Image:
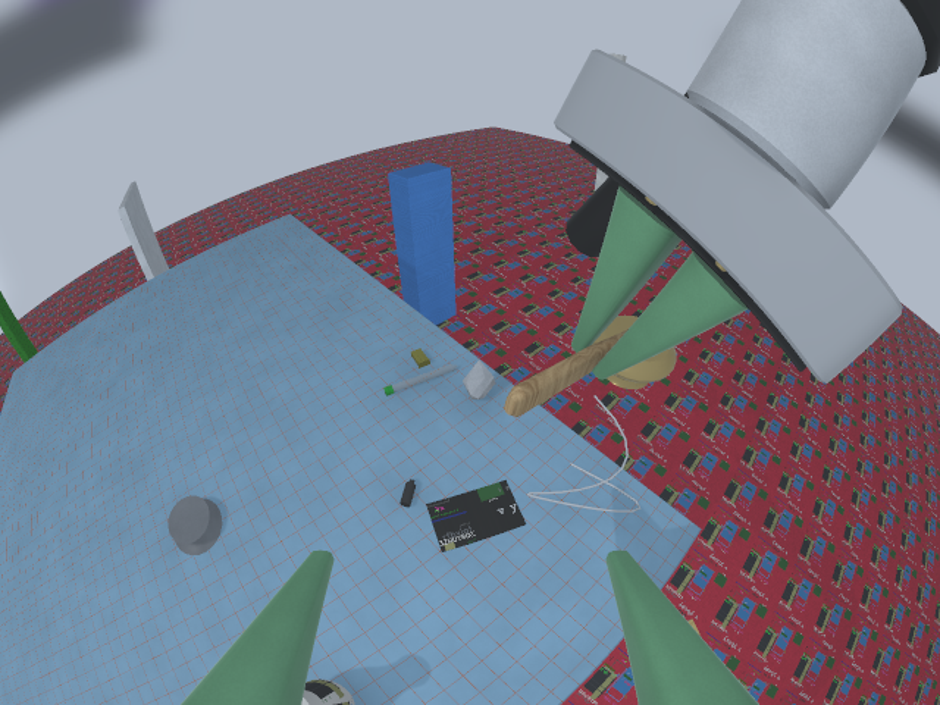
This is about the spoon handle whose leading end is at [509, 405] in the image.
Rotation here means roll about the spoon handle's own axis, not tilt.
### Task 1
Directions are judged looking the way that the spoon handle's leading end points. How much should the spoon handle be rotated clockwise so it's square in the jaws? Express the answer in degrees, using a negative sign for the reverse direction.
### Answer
-18
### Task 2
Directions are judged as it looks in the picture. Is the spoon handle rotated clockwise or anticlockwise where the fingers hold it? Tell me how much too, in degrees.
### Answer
18° anticlockwise
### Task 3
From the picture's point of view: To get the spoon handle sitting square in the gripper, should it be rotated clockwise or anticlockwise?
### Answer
Clockwise
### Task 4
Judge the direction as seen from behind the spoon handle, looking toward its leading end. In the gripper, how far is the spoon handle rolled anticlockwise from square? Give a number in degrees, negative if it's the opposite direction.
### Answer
-18
